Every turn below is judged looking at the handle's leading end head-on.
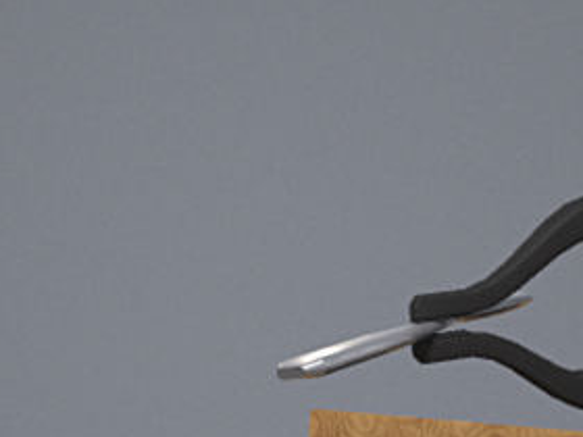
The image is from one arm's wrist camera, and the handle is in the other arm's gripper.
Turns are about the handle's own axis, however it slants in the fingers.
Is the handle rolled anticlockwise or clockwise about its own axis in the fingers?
anticlockwise

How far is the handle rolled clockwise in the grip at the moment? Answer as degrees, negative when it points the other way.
-9.7
